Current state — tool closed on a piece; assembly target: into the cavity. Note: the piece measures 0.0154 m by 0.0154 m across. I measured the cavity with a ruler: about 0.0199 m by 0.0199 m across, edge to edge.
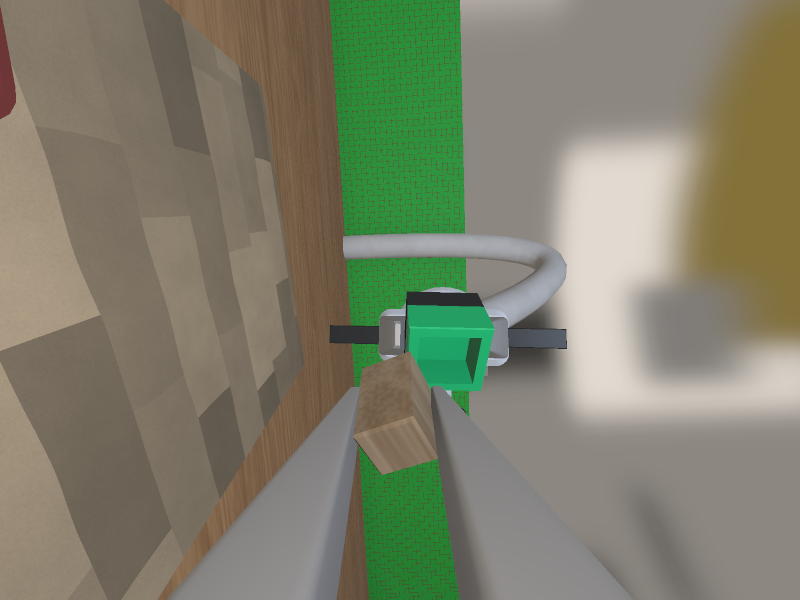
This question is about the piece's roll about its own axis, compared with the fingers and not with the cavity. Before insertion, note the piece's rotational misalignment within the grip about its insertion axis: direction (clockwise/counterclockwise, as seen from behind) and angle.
Counterclockwise, 24°

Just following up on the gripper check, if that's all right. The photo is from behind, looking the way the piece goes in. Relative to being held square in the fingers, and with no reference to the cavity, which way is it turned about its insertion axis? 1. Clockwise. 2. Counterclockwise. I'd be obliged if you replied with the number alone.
2

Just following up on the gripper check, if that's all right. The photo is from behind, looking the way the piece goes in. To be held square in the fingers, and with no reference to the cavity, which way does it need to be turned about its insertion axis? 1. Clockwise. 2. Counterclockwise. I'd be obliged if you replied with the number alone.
1

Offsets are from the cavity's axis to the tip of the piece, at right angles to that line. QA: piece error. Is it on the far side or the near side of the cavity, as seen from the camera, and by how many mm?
Near side, 3.8 mm

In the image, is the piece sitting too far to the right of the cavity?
No

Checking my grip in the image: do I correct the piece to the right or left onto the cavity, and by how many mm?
Right, 16.5 mm

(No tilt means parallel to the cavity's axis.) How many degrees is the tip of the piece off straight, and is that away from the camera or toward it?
2°, away from the camera

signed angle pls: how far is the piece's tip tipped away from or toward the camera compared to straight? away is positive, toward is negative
+2°

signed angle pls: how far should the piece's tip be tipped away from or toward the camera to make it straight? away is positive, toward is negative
-2°

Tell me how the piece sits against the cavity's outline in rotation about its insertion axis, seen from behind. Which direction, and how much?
Counterclockwise, 26 degrees

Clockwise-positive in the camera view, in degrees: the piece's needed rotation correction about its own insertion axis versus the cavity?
26°

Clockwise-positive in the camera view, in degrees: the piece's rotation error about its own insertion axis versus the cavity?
-26°
